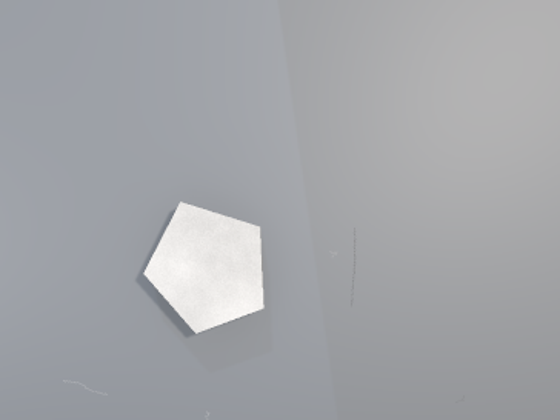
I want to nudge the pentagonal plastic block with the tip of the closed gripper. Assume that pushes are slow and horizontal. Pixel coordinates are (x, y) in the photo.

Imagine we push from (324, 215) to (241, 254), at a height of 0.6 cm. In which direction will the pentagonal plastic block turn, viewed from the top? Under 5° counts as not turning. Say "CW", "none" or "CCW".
none
